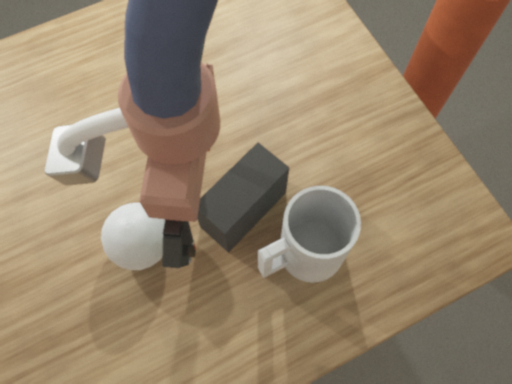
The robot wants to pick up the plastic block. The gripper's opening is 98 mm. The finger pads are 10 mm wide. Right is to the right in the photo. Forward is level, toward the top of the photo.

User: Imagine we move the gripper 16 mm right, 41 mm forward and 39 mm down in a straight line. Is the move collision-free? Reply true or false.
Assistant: false
